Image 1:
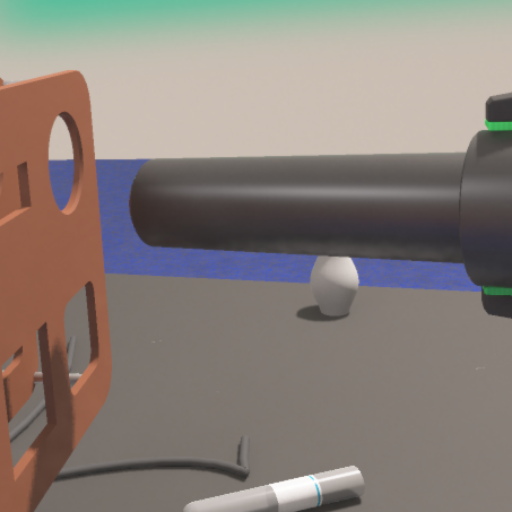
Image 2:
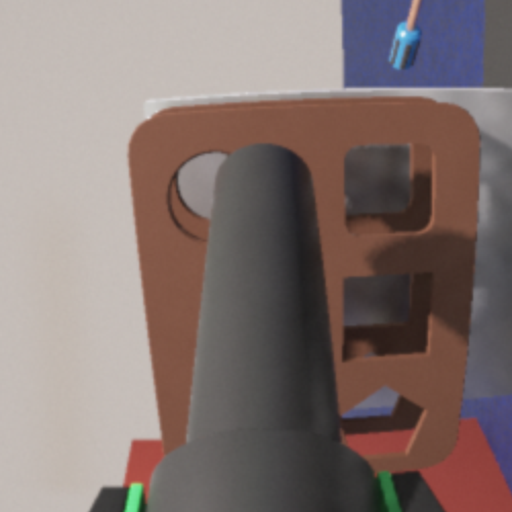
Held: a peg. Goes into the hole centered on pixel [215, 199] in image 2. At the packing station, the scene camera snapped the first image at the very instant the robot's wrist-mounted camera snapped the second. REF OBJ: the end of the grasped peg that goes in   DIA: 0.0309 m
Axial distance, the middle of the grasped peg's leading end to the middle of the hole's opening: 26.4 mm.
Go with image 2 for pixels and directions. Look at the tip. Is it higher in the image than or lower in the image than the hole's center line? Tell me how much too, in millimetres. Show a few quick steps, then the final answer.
Tip at x=263, y=183, hole at x=215, y=199
Gap along the axis ≈ 26.4 mm
Pushed straight in, it lands at x=260, y=169
Its miss has a component of 30.5 px toward the top of the picture
Scale that way ≈ 2.74 px/mm
Offset = 30.5 / 2.74 = 11.1 mm
So: 11.1 mm higher
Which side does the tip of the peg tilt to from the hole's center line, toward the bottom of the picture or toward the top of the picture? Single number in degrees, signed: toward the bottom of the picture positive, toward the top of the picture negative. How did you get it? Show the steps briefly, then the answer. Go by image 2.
Tip at x=263, y=183
50 mm back along its center line: x=264, y=287
If it were straight, that would be at x=272, y=224
The difference has a component of 67.1 px toward the bottom of the picture
At about 3.89 px/mm, that's 67.1 / 3.89 = 17.2 mm
Its back end leans asin(17.2 / 50) = 20° that way, so its tip points toward the top of the picture
So: -20
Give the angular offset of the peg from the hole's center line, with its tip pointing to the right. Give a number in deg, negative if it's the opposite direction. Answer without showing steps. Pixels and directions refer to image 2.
2
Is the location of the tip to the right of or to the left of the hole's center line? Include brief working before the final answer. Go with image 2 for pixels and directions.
Tip at x=263, y=183, hole at x=215, y=199
Gap along the axis ≈ 26.4 mm
Pushed straight in, it lands at x=260, y=169
Its miss has a component of 44.7 px to the right
Scale that way ≈ 2.81 px/mm
Offset = 44.7 / 2.81 = 15.9 mm
So: Right
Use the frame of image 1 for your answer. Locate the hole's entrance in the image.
x=66, y=163
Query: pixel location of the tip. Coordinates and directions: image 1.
x=151, y=202
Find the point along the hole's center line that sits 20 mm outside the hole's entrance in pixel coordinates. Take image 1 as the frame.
x=122, y=161
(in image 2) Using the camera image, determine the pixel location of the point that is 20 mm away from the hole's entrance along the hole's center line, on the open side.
x=214, y=212
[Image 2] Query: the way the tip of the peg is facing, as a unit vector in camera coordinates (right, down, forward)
[0.05, -0.65, 0.76]
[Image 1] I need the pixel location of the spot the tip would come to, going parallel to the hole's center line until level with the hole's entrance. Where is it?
x=80, y=203
